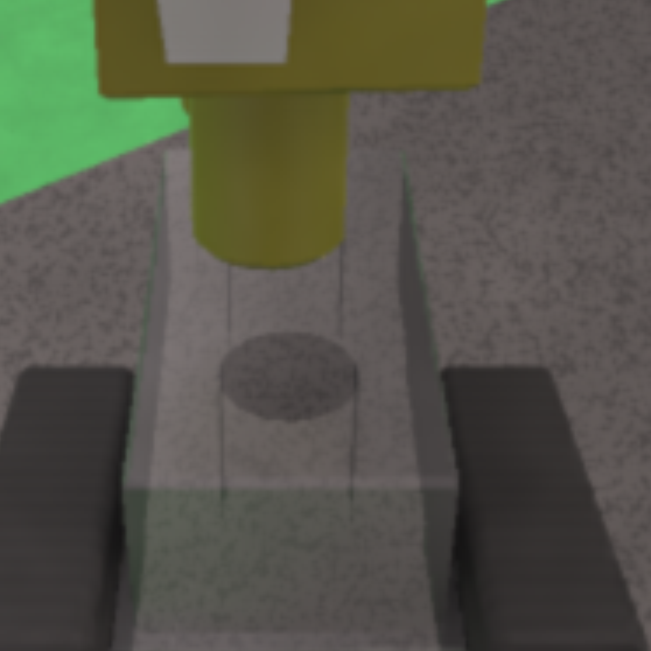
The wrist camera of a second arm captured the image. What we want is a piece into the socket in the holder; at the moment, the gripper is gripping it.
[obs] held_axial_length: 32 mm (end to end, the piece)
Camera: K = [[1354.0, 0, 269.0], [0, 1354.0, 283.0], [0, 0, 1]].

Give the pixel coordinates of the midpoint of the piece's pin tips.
[254, 169]
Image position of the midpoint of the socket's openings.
[286, 286]
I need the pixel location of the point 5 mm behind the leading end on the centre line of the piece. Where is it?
[254, 88]
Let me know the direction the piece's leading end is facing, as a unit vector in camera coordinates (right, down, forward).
[-0.01, 0.88, 0.47]
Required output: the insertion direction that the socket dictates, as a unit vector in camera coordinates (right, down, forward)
[0.00, 0.81, 0.58]
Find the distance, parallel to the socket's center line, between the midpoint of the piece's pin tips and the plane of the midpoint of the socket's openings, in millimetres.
12.6 mm
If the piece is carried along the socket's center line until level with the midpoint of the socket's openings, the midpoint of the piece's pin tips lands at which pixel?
[255, 340]
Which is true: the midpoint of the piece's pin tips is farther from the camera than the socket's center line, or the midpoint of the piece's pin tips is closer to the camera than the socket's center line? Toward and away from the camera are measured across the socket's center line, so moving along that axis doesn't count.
closer
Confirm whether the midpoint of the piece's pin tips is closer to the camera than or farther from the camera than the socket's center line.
closer
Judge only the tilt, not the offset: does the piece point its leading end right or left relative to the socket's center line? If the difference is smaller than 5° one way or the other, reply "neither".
neither
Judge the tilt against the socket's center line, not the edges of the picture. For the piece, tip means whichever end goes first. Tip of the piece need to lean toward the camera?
No
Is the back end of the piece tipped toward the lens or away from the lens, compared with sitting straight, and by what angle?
Away from the lens, 7°
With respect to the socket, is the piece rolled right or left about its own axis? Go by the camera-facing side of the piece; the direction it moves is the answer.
right
